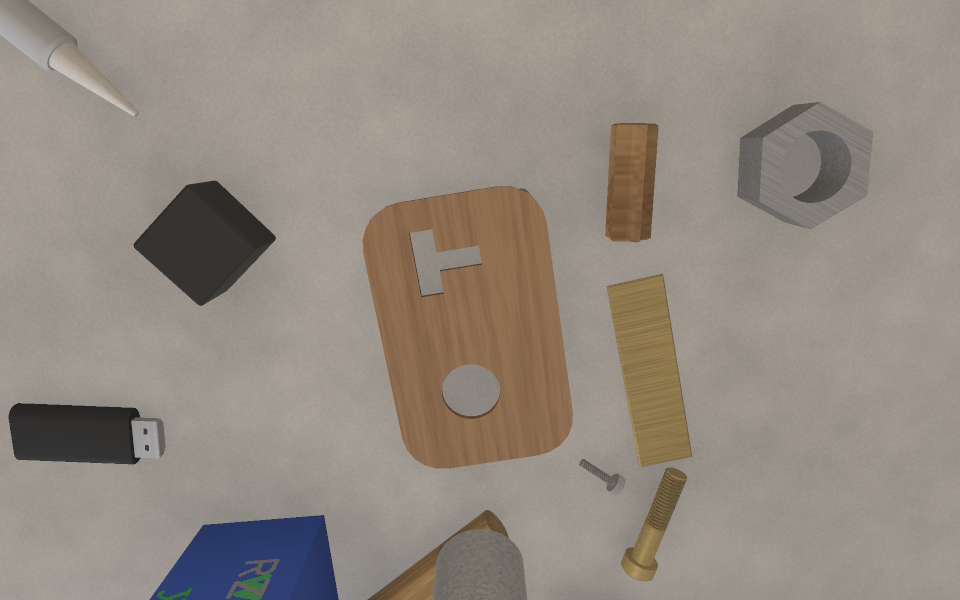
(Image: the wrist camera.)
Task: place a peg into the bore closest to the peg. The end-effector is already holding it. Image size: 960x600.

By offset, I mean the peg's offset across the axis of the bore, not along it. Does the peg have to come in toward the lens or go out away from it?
in
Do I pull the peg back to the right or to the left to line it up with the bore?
left
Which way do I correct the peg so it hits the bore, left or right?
left
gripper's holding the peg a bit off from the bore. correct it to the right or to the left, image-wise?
to the left
